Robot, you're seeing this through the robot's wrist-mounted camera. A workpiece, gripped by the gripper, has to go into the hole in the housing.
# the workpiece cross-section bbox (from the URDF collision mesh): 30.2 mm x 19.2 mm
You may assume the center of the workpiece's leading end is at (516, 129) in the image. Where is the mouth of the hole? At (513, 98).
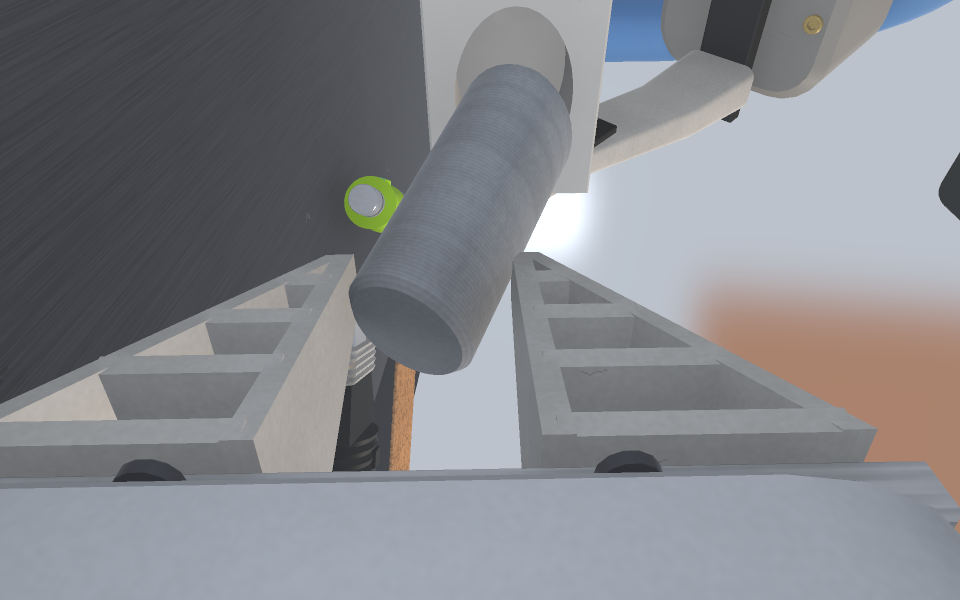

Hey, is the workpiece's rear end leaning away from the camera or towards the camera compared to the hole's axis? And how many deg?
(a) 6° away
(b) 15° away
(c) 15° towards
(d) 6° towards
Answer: b

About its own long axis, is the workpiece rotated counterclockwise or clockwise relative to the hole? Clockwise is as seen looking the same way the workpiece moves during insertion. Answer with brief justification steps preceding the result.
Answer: Across its leading end, its midline runs from (470, 109) to (563, 149)
Matched to the hole, that would run from (470, 116) to (564, 143)
So it's rolled about 10° clockwise
=> Clockwise

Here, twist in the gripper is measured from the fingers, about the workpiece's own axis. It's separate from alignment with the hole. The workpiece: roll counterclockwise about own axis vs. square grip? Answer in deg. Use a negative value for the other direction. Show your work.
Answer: Across its leading end, its midline runs from (470, 109) to (563, 149)
Square in the fingers, that would run from (470, 113) to (564, 145)
So it's rolled about 6° clockwise
=> -6

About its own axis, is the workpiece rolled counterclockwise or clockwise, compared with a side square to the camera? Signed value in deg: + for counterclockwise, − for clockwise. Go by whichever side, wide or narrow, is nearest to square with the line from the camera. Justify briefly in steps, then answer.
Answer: Across its leading end, its midline runs from (470, 109) to (563, 149)
Square to the camera, that would run from (471, 104) to (561, 154)
So it's rolled about 10° counterclockwise
=> 10
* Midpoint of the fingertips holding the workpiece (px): (434, 275)
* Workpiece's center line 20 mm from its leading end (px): (466, 223)
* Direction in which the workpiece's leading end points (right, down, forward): [0.40, -0.82, 0.42]
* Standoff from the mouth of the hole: 10.2 mm
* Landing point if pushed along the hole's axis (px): (513, 98)
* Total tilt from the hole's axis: 30°
